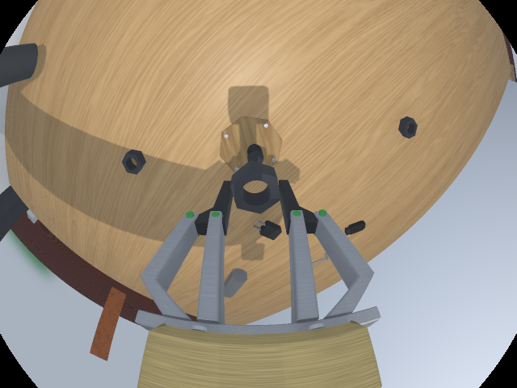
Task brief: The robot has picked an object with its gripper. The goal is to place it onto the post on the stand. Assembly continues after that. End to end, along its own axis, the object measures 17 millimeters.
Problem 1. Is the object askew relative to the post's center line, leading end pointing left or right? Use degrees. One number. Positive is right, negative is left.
0.0

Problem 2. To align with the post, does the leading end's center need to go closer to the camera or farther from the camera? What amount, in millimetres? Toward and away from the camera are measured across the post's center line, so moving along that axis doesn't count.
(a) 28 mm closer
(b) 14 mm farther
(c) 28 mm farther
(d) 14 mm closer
b

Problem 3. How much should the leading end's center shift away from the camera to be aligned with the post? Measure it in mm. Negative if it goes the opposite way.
+14

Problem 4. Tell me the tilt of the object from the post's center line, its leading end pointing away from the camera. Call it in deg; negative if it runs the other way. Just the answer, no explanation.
-0.5

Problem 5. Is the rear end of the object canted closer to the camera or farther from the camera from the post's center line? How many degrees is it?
0.5° farther
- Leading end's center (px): (254, 181)
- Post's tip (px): (255, 159)
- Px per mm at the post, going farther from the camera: 0.8
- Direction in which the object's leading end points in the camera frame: [-0.07, -0.54, 0.84]

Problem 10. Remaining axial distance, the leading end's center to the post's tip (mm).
Can't tell exactly at this size: roughly 72 to 95 mm. A closer look would settle it.
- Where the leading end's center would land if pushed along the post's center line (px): (251, 148)
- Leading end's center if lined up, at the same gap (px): (261, 195)
